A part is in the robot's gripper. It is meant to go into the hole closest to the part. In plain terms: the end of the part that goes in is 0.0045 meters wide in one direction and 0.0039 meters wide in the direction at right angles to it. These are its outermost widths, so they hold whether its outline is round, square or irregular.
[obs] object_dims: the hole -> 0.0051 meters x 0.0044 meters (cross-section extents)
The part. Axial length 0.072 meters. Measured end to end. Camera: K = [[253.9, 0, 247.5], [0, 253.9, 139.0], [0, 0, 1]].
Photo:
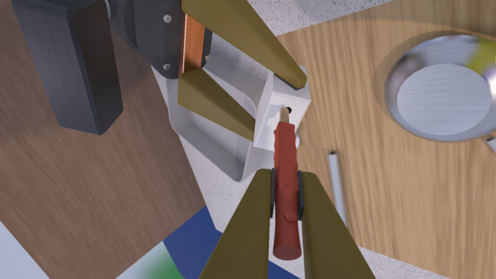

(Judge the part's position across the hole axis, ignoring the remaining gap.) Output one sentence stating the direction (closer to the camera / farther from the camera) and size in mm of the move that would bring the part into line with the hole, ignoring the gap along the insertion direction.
Move it 2.5 mm farther from the camera.
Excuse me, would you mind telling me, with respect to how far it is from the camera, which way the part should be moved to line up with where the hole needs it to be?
Farther from the camera
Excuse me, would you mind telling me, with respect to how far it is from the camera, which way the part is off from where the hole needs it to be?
Too near the camera
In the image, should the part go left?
No
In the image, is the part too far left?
Yes
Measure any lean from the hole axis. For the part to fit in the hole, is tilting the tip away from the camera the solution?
No
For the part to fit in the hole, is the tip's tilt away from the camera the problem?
Yes
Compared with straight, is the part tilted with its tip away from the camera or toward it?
It's tilted with its tip away from the camera.
